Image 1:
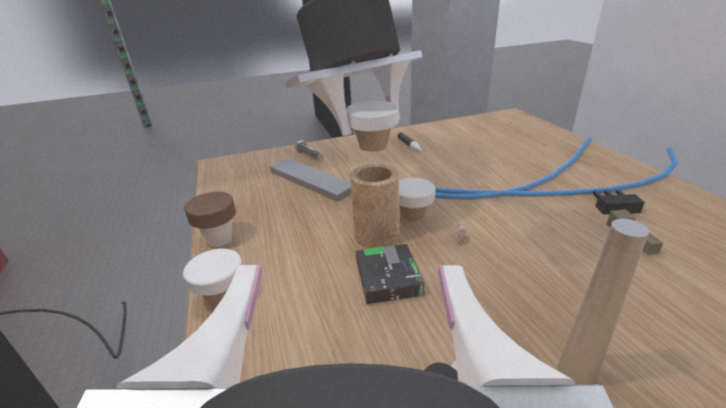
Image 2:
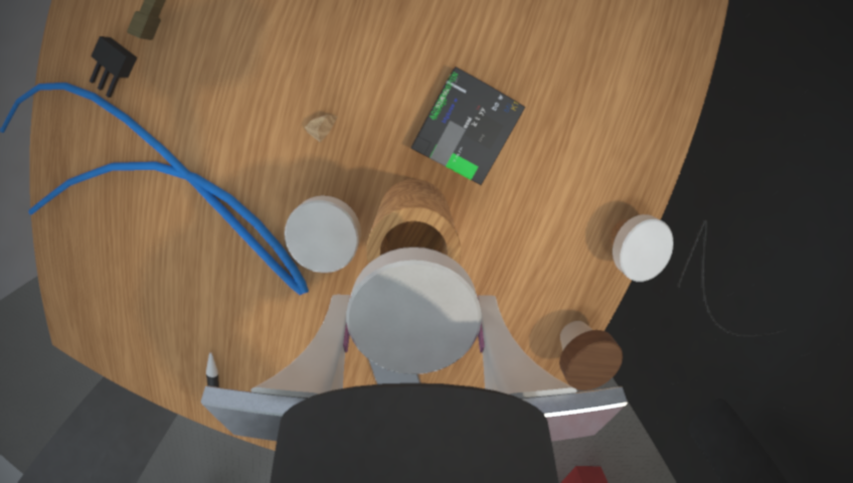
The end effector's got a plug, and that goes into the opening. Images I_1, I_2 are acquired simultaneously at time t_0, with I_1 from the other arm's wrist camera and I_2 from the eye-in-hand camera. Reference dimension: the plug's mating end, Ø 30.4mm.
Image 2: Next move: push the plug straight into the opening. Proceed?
Yes. It's lined up and straight, so push it straight in.
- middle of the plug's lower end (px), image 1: (373, 146)
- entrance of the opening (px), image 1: (374, 173)
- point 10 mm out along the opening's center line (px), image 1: (374, 163)
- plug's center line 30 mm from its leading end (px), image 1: (372, 111)
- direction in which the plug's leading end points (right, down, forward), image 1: [0.05, 0.85, 0.52]
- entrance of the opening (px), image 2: (413, 253)
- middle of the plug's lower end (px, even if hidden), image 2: (413, 278)
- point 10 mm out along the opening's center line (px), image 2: (413, 262)
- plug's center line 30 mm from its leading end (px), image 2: (413, 319)
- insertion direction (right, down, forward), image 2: [-0.03, -0.34, 0.94]
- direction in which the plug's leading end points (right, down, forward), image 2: [-0.03, -0.34, 0.94]
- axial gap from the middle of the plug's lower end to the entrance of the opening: 26.0 mm
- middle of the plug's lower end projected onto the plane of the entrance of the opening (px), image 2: (414, 253)
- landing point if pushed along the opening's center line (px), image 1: (374, 174)

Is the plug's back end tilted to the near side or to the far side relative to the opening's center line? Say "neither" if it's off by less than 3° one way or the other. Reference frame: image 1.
neither

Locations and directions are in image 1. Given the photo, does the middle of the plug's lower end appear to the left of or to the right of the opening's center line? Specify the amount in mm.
left, 0.1 mm
